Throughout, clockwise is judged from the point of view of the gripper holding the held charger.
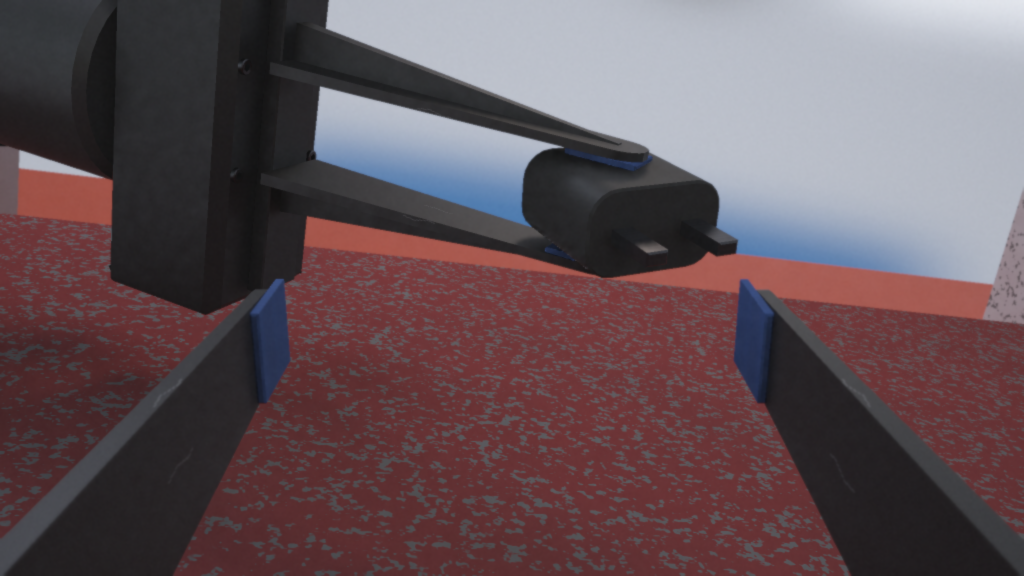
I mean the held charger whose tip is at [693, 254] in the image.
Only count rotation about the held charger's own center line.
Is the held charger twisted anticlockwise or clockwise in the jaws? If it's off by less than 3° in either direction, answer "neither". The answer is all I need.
clockwise
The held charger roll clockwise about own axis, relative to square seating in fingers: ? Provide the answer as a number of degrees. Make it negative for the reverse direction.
+8
